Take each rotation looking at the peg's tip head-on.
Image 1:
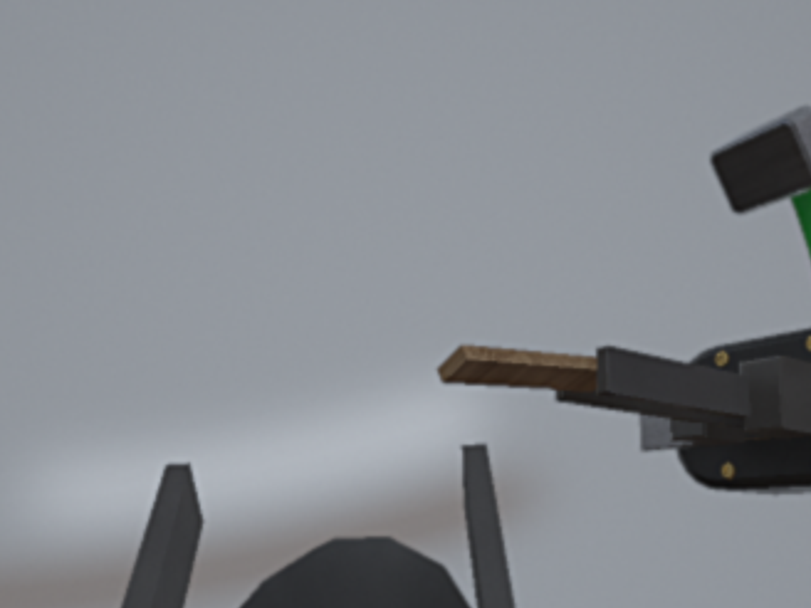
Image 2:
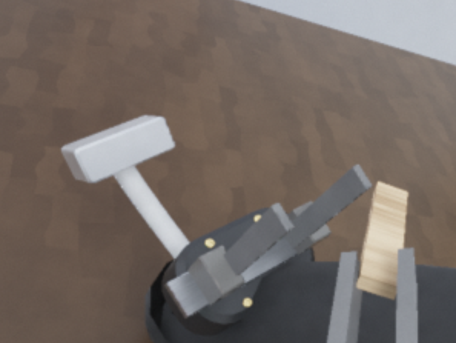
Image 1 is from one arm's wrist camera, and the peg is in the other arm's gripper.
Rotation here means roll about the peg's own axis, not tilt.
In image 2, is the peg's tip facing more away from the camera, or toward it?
Away
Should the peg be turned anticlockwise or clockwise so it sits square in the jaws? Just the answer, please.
Clockwise
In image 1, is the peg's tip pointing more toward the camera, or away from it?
Toward
